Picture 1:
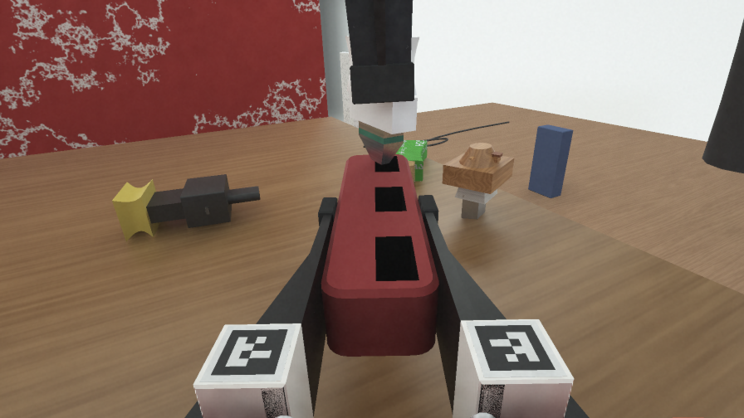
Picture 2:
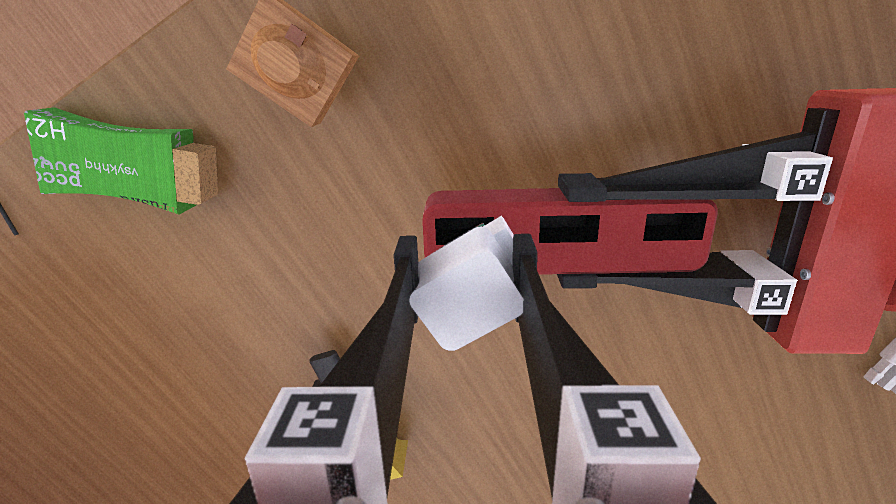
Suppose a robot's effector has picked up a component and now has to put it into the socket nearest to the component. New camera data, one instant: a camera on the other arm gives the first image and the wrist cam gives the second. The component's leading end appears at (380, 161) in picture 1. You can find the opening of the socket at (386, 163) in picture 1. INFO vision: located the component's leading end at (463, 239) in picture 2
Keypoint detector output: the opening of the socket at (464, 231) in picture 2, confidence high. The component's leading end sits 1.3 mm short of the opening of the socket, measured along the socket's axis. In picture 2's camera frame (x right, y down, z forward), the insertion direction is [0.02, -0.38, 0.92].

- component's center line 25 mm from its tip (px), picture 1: (380, 113)
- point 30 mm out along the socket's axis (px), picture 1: (385, 105)
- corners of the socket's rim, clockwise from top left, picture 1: (374, 156), (396, 156), (399, 171), (374, 172)
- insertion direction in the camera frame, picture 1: [0.03, 0.90, 0.43]
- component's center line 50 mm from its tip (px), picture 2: (466, 289)
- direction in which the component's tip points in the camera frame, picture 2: [0.01, -0.36, 0.93]
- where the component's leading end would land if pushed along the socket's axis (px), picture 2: (463, 238)
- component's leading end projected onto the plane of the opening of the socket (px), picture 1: (380, 163)
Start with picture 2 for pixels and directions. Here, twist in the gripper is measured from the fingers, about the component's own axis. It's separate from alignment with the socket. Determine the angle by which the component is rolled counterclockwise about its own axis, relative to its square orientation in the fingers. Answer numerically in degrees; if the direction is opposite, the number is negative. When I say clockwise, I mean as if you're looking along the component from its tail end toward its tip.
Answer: +31.0
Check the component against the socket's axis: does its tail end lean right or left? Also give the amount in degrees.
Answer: right, 0.5 degrees
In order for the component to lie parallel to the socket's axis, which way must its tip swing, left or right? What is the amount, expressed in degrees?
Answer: right, 0.5 degrees
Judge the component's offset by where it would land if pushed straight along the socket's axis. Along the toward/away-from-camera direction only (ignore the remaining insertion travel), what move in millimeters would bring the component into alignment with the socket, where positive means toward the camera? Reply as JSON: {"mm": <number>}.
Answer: {"mm": 3.4}
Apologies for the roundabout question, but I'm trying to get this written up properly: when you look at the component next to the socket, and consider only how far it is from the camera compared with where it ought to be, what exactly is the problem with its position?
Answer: It's too far from the camera
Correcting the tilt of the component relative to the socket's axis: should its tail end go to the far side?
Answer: yes
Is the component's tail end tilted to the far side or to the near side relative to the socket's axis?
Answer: near side
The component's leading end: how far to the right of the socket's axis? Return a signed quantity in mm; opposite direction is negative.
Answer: -0.4
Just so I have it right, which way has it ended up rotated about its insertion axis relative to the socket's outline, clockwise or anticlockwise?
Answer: Anticlockwise
